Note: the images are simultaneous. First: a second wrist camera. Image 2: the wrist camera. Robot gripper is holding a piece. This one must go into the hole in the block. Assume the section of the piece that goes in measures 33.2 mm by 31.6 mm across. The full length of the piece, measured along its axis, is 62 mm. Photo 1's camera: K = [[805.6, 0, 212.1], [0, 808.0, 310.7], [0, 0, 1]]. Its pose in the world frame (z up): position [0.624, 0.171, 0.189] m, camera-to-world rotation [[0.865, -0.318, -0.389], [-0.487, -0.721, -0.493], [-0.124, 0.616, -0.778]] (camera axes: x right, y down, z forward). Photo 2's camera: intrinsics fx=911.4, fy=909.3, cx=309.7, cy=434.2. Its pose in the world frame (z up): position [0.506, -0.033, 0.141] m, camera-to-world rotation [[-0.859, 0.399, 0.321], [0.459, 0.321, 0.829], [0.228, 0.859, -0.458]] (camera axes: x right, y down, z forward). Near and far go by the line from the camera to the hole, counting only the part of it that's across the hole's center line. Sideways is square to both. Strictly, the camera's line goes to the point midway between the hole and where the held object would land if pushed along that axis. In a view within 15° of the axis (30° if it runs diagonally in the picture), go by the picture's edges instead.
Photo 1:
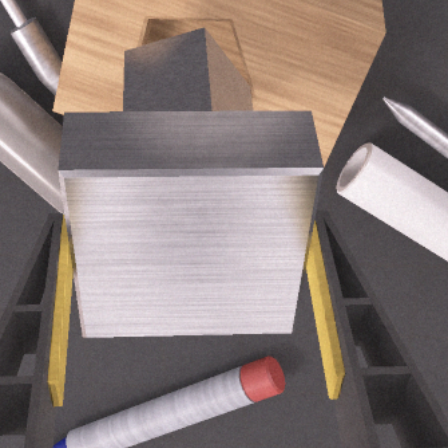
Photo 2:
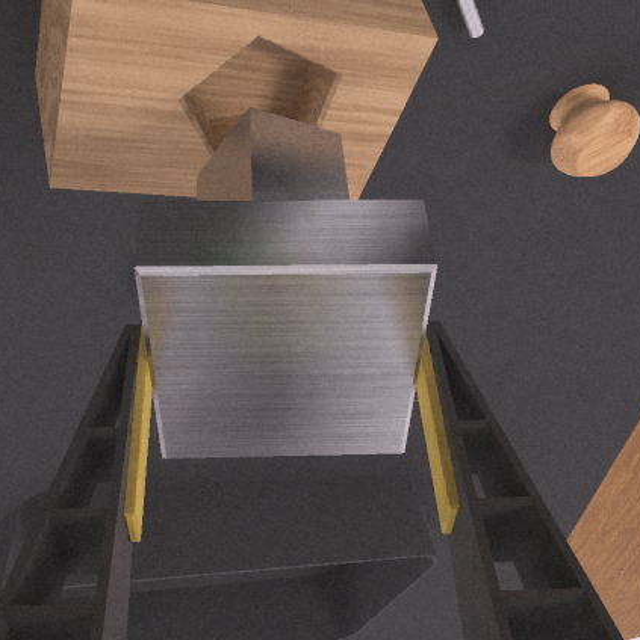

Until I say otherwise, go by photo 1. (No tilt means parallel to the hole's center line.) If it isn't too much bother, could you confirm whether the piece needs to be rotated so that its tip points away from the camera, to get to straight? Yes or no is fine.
Yes
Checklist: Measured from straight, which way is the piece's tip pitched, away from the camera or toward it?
The tip is pitched 7° toward the camera.
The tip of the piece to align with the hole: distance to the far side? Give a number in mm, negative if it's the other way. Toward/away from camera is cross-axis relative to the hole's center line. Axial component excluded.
4.0
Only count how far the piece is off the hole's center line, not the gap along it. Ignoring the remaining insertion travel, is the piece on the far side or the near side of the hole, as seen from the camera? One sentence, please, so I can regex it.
It is on the near side.
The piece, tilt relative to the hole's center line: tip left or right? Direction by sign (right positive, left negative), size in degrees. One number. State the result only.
-14
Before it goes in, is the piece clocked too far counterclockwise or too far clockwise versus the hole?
counterclockwise
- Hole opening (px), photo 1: (189, 76)
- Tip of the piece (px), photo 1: (182, 86)
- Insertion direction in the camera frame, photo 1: [0.12, -0.62, 0.78]
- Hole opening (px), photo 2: (262, 108)
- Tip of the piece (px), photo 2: (275, 174)
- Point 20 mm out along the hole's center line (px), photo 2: (280, 171)
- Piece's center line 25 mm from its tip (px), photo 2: (279, 244)
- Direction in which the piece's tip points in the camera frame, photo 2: [-0.05, -0.77, 0.64]
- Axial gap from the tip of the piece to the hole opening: 16.7 mm
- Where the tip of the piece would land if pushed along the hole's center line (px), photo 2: (260, 122)
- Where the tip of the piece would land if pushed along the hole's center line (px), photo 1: (191, 61)
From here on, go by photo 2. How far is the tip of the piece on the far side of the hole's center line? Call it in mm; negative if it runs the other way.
3.9
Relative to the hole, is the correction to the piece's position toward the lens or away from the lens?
Toward the lens
